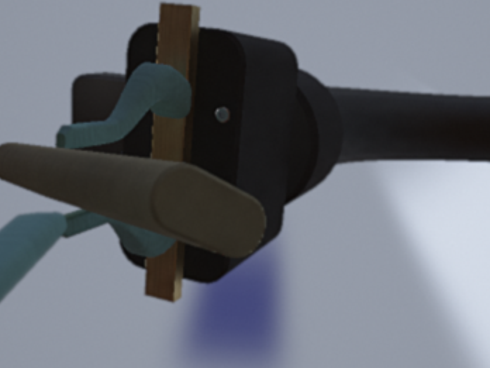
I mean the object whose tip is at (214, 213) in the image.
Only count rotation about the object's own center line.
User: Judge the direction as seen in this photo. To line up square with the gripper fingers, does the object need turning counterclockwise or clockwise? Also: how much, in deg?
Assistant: Counterclockwise, 28°
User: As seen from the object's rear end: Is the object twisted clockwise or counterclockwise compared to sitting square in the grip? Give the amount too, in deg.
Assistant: Counterclockwise, 28°
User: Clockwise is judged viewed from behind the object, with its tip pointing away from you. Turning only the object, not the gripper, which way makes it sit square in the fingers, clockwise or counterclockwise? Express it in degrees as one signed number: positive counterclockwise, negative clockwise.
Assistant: -28
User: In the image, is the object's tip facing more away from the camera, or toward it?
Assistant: Toward
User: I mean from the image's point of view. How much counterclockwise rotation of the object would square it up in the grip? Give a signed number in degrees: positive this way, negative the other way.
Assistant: 28
